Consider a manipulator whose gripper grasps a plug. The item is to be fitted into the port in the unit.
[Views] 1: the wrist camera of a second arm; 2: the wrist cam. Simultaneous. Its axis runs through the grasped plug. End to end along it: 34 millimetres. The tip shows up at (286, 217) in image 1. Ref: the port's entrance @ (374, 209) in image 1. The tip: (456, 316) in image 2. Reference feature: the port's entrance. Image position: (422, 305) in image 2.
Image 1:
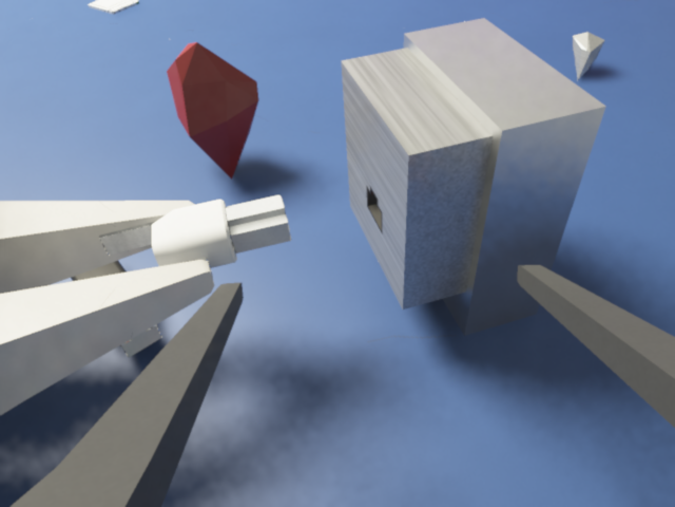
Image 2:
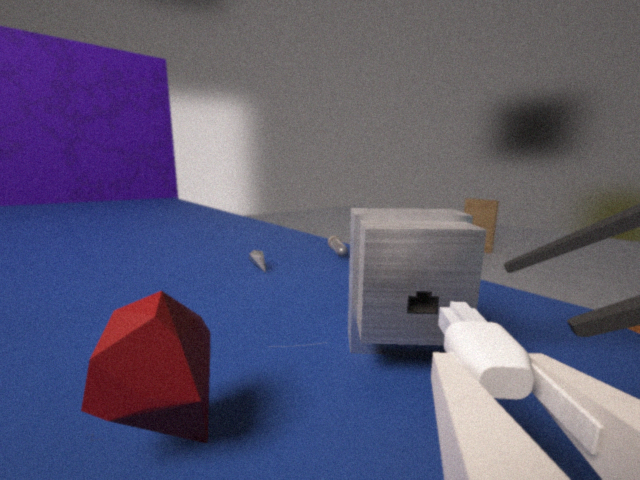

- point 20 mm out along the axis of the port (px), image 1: (307, 225)
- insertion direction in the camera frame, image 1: [0.96, -0.25, 0.16]
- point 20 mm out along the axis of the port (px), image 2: (438, 327)
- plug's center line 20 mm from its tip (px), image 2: (480, 349)
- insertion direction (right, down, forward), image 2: [0.04, -0.21, 0.98]
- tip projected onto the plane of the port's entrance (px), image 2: (432, 288)
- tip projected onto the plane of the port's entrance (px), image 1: (377, 195)
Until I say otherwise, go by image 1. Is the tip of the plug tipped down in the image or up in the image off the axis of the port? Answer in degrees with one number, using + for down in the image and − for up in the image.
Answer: +1
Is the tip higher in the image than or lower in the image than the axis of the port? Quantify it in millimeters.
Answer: 3.7 mm higher
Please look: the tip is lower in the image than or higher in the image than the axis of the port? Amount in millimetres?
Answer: 3.7 mm higher
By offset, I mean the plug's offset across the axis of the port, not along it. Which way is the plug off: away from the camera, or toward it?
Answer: toward
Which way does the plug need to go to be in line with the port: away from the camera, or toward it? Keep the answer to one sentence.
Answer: It needs to go away from the camera.
